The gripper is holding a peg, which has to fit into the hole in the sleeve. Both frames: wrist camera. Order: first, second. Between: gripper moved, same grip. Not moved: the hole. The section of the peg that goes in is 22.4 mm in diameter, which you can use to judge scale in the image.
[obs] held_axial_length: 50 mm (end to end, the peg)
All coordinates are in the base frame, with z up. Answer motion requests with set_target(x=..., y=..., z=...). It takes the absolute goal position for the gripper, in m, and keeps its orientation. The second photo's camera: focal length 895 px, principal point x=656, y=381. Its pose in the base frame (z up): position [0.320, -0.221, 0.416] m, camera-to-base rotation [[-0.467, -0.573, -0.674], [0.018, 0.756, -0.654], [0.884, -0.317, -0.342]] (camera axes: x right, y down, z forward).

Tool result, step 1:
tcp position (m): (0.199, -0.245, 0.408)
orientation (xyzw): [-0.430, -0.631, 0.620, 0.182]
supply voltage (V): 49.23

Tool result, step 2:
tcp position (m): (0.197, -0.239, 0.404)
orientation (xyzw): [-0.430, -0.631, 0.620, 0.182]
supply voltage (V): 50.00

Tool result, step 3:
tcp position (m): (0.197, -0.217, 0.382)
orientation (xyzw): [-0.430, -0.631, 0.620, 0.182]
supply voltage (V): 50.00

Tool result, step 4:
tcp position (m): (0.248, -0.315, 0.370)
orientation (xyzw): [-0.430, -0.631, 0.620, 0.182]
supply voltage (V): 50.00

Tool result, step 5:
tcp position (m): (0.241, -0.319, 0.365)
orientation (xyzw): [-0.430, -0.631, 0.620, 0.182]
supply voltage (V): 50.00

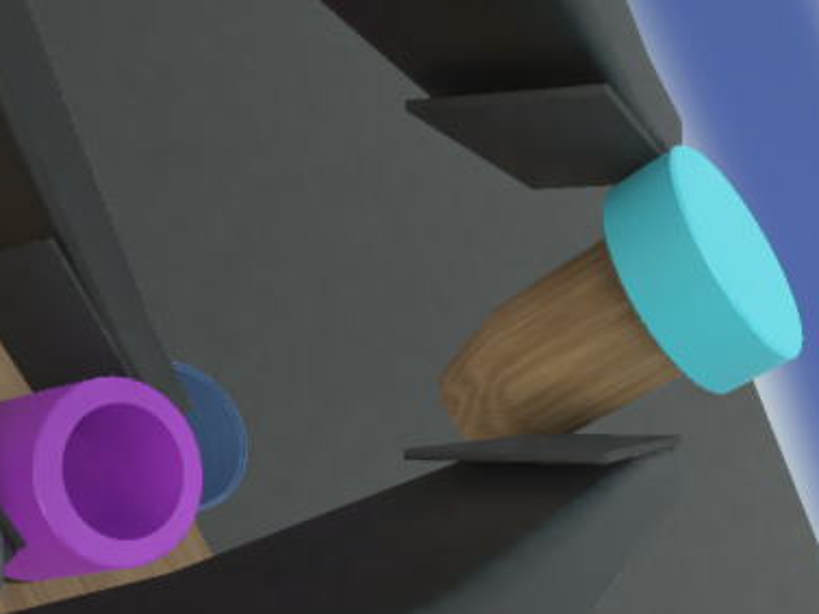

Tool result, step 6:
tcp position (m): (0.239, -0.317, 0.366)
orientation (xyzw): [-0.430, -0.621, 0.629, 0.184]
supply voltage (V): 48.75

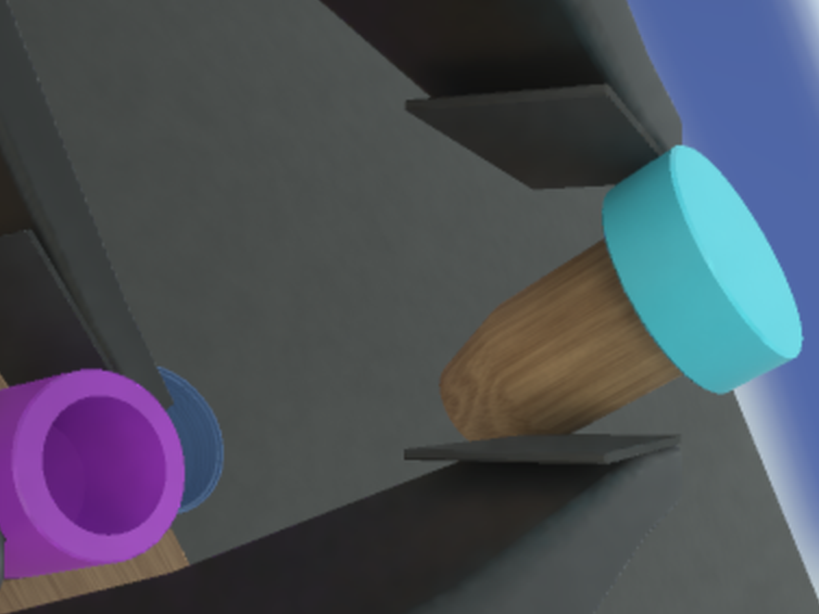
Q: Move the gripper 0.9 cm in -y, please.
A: set_target(x=0.239, y=-0.326, z=0.366)

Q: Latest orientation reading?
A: [-0.430, -0.621, 0.629, 0.184]
